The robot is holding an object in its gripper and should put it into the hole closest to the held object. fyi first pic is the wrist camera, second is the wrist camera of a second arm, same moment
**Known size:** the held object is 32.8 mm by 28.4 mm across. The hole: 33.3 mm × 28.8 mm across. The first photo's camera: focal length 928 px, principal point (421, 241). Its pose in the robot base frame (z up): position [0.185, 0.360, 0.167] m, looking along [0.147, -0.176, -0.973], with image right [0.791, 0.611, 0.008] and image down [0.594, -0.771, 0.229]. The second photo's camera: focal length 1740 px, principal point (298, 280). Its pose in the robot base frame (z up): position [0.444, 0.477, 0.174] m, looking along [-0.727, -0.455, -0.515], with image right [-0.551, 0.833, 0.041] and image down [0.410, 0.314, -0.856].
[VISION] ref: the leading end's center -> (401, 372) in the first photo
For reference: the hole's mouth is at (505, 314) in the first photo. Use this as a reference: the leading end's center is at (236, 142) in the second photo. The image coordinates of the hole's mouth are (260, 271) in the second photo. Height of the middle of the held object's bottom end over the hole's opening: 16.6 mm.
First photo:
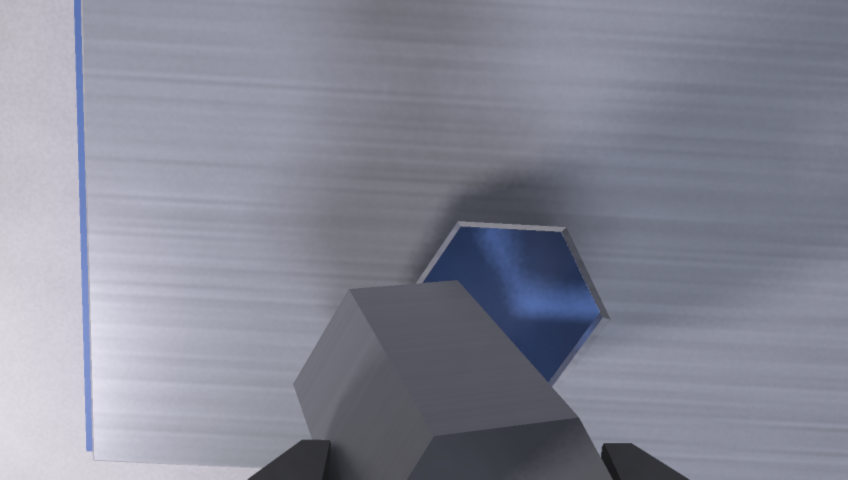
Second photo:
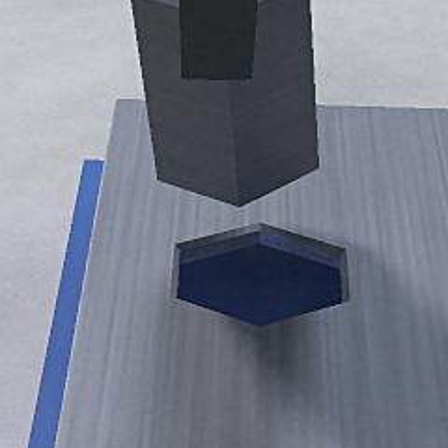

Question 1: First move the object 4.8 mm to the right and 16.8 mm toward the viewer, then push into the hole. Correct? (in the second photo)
No. Swing the object's tail end 5° to the right and 16° away from the viewer, pivoting on its leading end. Roll it 2° clockwise, as seen from its tail end. Then make that move, and slide it straight in.
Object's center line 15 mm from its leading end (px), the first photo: (430, 421)
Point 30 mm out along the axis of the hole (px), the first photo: (526, 381)
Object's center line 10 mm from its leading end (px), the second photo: (232, 100)
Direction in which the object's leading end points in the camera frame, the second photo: [0.05, 0.68, 0.74]
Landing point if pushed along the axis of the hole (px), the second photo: (234, 224)
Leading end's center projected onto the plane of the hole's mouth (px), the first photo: (402, 336)

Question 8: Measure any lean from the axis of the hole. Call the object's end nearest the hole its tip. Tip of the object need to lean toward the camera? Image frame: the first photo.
No

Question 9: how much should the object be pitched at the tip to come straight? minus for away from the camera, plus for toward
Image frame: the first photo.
-8°

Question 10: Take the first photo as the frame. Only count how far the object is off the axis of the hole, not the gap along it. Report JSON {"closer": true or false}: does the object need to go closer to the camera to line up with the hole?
{"closer": true}

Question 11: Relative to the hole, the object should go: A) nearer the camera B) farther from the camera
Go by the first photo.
A

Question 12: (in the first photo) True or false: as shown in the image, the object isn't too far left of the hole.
False
